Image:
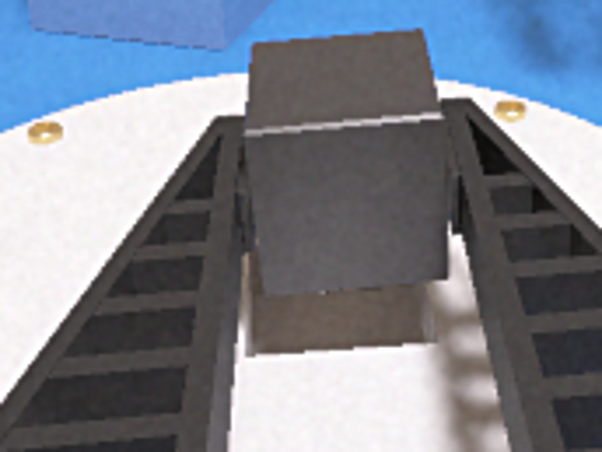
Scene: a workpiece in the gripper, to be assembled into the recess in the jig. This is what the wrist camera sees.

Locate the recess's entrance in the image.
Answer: (337, 291)

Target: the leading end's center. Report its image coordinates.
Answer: (354, 233)

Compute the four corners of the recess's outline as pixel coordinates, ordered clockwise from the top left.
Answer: (248, 245), (414, 235), (438, 343), (244, 357)

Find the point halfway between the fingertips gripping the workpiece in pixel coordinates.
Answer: (345, 134)

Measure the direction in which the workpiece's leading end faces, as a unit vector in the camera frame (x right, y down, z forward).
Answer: [0.05, 0.90, 0.43]

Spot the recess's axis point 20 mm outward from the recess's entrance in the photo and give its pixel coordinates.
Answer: (334, 175)

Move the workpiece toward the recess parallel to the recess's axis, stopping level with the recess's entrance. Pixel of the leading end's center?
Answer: (354, 301)

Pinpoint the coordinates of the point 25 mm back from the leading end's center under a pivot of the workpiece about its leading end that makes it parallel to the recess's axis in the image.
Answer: (351, 77)

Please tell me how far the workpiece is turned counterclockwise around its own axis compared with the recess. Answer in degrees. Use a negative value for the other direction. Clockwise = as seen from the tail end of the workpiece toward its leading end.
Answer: -2

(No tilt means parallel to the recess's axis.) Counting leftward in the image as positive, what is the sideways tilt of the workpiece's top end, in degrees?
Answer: 3°

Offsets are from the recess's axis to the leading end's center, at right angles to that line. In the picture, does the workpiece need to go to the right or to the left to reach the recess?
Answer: It needs to go to the left.

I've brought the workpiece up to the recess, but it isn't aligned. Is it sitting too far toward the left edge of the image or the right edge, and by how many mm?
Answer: The right edge, 2.6 mm

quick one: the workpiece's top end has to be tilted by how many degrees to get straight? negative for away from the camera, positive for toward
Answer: -3°

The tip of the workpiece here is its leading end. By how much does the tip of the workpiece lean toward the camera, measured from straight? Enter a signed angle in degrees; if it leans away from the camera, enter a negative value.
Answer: -3°
